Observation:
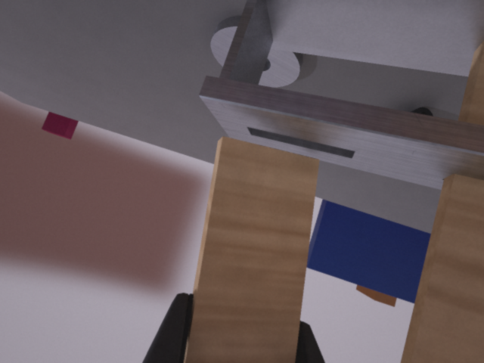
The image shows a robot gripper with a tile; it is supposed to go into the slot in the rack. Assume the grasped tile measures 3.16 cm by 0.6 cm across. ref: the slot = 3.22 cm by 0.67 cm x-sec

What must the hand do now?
Tilt the tile's tail end 9° left, pivoting on its tip. Roll it 32° counterclockwise, as seen from its tail end. Move the tile 7.6 mm right and 1.4 mm towards the camera. Then push it straight in.
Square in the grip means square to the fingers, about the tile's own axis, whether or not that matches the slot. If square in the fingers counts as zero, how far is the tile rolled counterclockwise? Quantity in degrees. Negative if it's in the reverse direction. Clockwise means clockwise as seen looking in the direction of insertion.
0
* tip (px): x=269, y=150
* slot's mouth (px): x=298, y=142
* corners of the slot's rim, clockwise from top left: x=246, y=126, x=355, y=151, x=351, y=158, x=251, y=134
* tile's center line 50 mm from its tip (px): x=245, y=318
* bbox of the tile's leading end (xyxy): [218, 135, 319, 162]
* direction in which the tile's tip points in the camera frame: [0.15, -0.98, 0.12]
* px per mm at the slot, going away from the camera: 1.1
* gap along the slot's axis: 4.5 mm
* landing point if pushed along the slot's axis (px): x=274, y=136
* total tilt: 10°
